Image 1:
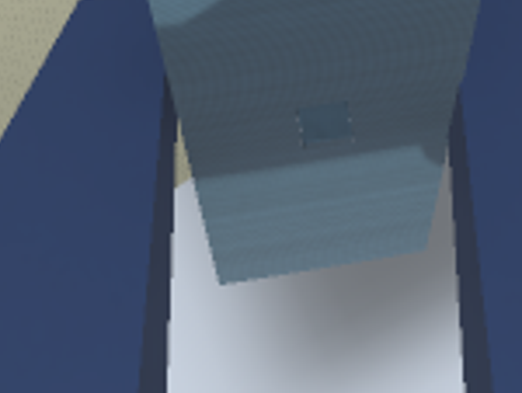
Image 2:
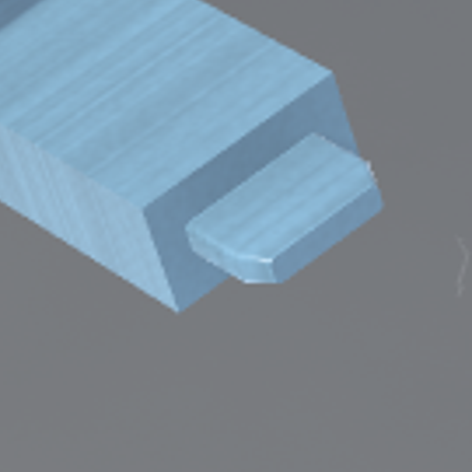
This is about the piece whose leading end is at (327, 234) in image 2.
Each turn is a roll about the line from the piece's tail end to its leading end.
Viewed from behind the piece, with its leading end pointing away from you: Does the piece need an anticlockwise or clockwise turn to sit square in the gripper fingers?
clockwise

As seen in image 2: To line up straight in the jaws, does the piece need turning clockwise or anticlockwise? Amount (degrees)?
anticlockwise, 8°
